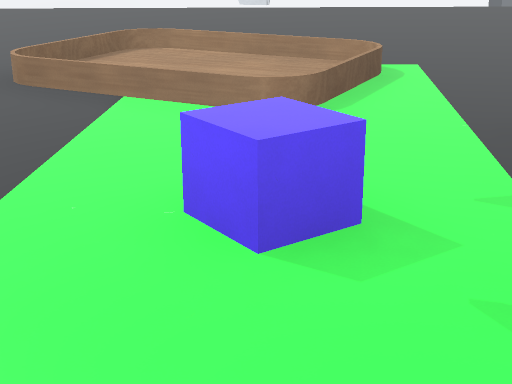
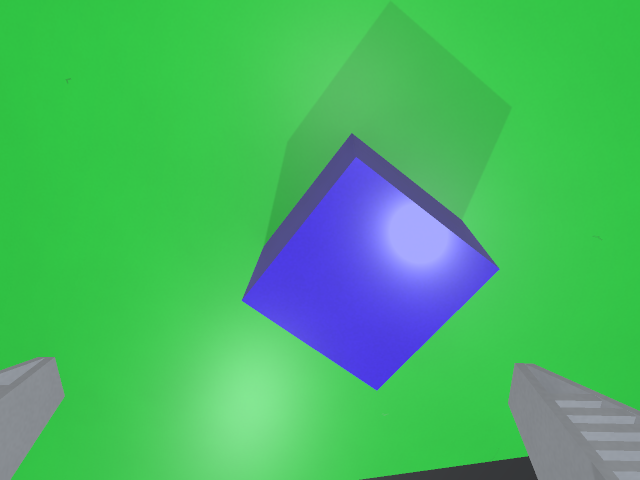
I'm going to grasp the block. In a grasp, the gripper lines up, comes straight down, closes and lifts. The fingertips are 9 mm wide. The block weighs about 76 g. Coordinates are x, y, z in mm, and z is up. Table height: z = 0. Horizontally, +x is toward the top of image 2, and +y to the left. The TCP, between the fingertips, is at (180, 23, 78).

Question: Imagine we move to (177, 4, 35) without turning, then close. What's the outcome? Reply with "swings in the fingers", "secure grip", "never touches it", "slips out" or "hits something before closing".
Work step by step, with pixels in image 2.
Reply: Open fingertips: (224, 283) and (527, 285)
Their height above the table: 35 mm
Way in: clear.
The fingers overlap it by 4 mm from their tips.
Width at the pads: 63 mm
Once gripped, the pads press on it about 15° from head-on.
Weight: about 76 g
Center of mass: (363, 256), 2 mm horizontally from the middle of where it's gripped
The pads can hold that.
Answer: secure grip

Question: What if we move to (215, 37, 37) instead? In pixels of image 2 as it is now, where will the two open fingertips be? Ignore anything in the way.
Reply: (70, 143) and (408, 141)

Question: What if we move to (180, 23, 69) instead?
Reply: (85, 347) and (494, 352)

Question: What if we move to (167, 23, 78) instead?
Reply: (73, 431) and (501, 439)

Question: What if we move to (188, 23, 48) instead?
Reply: (125, 265) and (470, 267)
